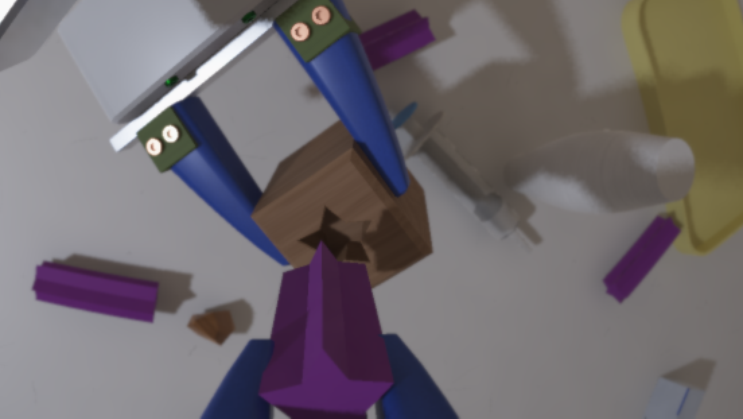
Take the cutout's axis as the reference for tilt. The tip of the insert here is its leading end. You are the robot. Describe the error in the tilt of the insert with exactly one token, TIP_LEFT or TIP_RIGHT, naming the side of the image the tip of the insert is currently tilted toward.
TIP_LEFT
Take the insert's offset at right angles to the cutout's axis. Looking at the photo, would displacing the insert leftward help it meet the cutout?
No
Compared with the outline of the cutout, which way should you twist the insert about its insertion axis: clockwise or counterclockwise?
Twist it counterclockwise.
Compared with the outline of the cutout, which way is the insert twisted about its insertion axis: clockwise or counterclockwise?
It's twisted clockwise.
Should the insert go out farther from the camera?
Yes
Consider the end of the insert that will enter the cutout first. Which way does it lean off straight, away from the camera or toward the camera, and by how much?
Away from the camera, 12.4°
